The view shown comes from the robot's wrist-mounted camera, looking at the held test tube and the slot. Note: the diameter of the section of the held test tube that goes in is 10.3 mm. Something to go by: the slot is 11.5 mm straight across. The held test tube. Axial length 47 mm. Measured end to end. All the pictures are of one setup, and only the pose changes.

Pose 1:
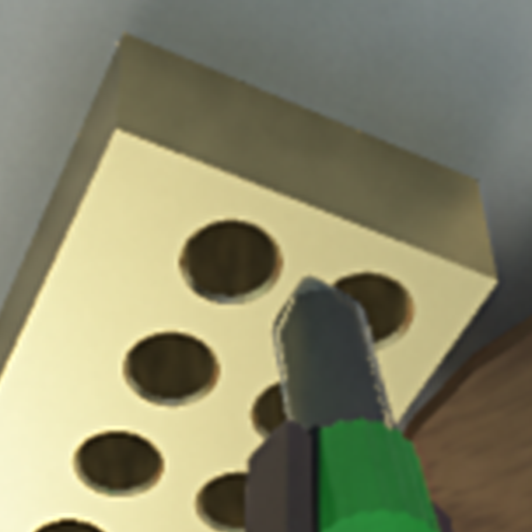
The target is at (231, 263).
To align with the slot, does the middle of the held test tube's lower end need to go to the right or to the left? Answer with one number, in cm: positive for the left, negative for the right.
+0.91

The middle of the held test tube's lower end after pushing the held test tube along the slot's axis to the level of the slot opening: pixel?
(302, 185)

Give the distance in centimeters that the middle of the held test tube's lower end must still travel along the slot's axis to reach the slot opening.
1.98 cm

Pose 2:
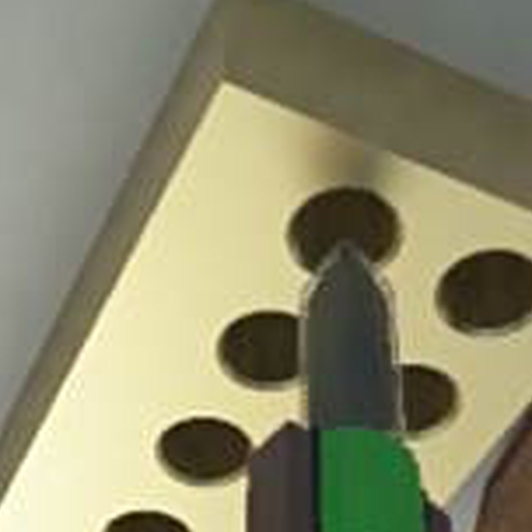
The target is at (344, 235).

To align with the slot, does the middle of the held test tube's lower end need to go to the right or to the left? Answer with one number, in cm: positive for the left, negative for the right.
0.00

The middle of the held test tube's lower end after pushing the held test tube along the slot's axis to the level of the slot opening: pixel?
(344, 235)

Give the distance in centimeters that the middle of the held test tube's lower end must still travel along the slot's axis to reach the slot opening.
0.23 cm

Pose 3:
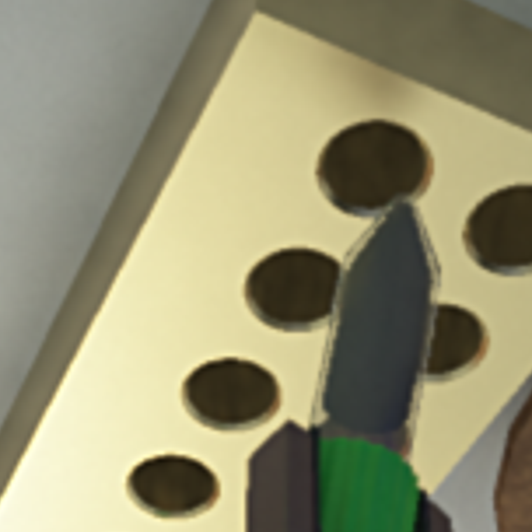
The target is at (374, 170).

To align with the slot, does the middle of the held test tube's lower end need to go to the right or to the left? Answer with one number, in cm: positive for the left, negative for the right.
+0.30

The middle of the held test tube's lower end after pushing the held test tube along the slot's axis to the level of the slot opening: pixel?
(400, 148)

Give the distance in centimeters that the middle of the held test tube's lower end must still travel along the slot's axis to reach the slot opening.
0.98 cm

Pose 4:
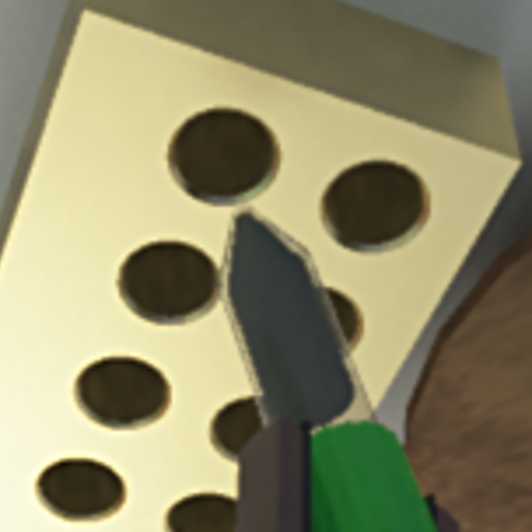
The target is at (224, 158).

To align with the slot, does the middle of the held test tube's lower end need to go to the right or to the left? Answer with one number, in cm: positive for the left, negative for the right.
+0.21

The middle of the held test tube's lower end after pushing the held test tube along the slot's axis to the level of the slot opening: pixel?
(242, 135)

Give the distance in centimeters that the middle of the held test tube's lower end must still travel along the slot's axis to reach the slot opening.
1.50 cm

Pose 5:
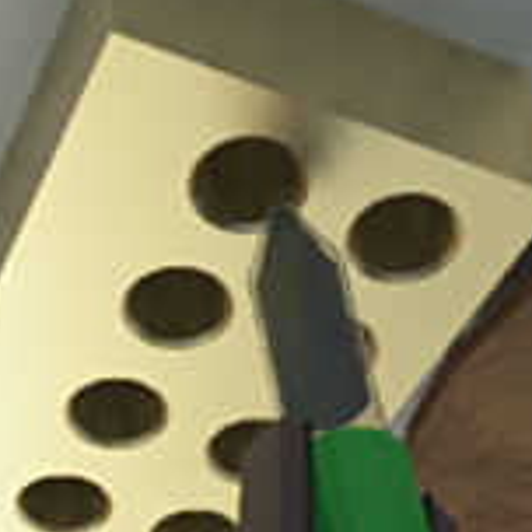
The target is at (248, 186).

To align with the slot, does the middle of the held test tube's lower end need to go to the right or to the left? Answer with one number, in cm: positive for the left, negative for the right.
+0.31

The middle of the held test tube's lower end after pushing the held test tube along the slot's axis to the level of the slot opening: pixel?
(280, 204)

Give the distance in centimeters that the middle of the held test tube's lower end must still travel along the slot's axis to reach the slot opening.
0.10 cm

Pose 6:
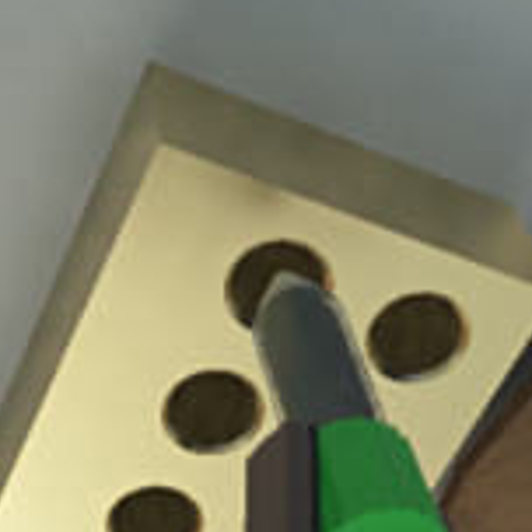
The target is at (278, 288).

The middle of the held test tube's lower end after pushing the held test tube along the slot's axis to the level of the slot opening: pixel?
(274, 243)

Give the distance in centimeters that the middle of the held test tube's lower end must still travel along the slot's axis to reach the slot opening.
0.86 cm
